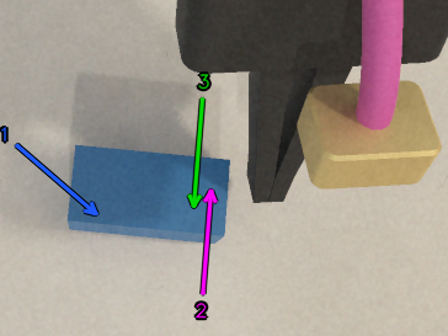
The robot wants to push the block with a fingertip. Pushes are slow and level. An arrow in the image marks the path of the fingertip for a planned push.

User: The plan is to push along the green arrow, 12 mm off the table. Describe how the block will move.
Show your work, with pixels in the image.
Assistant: The push goes from (202, 99) to (193, 206).
In the image, it goes mostly down.
The center of mass is at (147, 195).
The push's line passes right of the center of mass.
Pushing down, right of the center of mass, turns it clockwise.
Answer: It slides, and turns clockwise by about 35° (seen from above).
